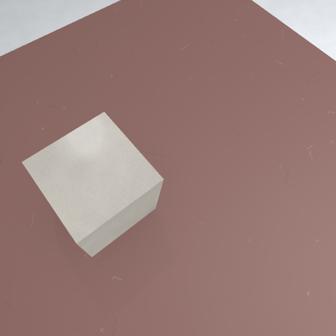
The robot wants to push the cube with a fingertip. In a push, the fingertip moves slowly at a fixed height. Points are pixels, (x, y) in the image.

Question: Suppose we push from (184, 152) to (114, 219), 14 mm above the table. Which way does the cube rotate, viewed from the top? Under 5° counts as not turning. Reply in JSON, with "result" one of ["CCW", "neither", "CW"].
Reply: {"result": "CW"}
